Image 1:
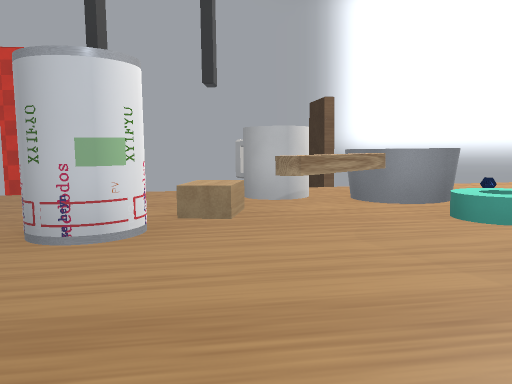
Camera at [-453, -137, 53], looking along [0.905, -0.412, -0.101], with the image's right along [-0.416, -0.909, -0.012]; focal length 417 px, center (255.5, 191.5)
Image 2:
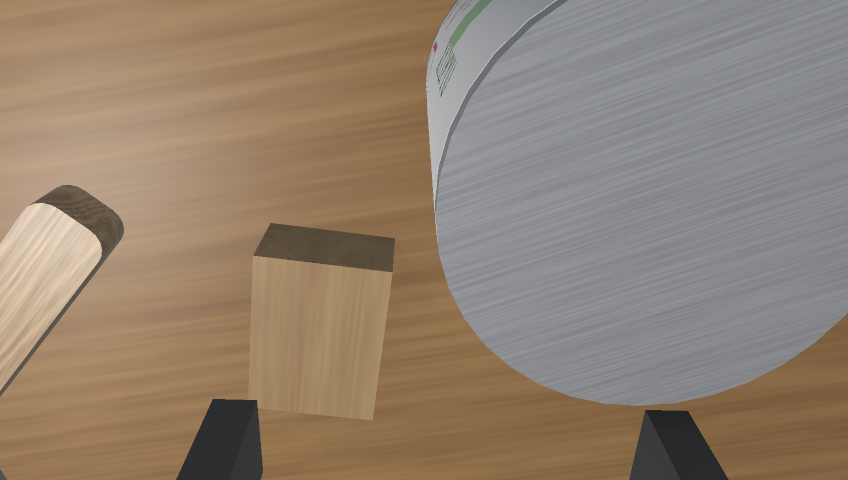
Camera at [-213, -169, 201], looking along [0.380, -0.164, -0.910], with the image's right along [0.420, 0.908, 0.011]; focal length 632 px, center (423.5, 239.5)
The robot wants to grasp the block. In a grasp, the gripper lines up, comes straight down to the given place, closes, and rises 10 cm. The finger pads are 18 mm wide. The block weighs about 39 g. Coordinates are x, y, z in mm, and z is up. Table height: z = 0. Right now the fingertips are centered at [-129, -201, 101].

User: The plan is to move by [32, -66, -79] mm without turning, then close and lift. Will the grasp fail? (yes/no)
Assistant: no

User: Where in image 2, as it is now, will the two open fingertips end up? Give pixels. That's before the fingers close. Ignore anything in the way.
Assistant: [196, 404] and [413, 410]

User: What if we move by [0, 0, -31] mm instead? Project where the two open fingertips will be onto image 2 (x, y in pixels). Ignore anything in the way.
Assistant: [289, 346] and [596, 354]

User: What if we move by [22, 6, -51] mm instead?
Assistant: [359, 357] and [621, 364]

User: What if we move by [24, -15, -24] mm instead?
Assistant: [278, 453] and [575, 460]

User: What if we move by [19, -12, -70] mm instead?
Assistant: [310, 335] and [549, 342]
